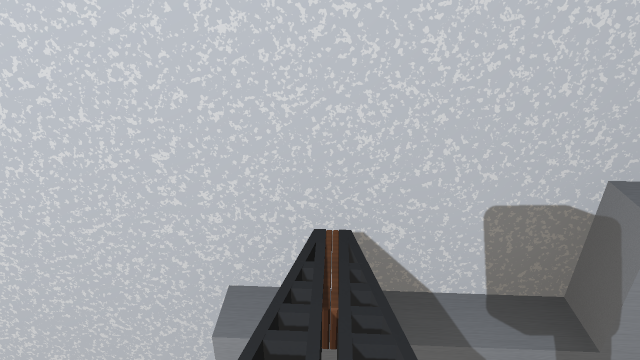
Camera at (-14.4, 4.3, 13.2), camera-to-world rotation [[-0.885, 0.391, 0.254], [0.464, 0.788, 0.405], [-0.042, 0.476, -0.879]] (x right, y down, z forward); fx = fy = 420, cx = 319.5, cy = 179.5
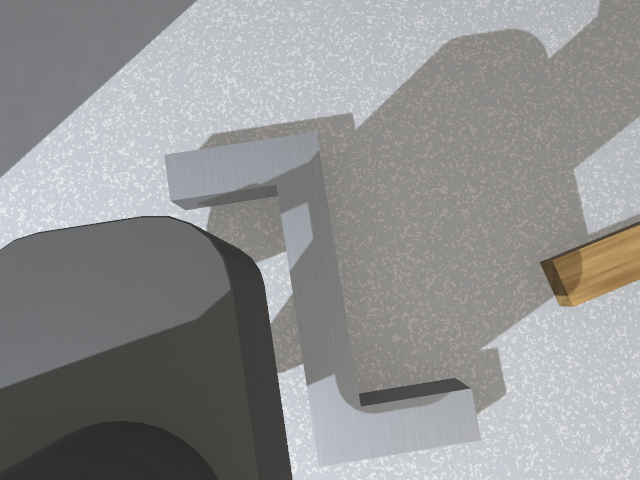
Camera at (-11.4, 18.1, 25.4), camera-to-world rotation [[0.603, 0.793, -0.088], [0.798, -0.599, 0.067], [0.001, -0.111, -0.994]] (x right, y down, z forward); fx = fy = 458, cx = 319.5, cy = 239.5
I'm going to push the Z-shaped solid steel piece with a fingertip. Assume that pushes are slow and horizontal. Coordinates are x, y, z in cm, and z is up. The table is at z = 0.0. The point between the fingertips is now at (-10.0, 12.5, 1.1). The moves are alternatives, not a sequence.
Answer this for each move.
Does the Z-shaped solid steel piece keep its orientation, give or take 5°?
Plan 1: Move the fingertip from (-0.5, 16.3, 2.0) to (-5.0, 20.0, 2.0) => No
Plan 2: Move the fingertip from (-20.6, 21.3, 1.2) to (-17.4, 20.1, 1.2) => Yes
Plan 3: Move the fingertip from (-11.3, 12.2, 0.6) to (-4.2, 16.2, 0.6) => No
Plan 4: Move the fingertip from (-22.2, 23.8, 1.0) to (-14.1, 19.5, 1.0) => Yes
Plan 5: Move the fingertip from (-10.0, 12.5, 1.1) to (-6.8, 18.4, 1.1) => No
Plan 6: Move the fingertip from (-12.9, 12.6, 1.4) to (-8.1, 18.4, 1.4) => No
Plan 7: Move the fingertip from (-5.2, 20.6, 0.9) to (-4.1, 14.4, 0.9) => No
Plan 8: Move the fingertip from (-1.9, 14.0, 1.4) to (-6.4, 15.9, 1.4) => Yes
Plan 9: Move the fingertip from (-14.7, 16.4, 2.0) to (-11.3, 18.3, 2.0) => Yes
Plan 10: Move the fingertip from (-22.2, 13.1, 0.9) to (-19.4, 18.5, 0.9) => No
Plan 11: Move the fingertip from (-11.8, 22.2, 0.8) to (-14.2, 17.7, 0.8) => No
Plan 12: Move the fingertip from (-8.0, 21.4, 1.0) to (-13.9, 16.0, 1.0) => Yes
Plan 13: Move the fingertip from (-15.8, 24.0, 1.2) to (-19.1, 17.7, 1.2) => No
